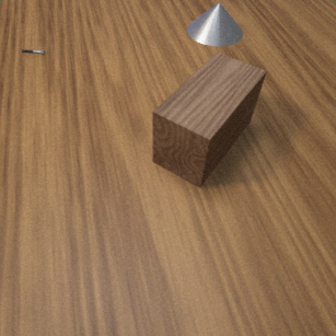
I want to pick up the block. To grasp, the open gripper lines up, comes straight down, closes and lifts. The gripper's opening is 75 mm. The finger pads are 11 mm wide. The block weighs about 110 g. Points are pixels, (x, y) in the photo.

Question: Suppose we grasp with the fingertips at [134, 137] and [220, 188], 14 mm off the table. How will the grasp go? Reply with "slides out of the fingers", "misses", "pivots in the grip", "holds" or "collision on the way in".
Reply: holds
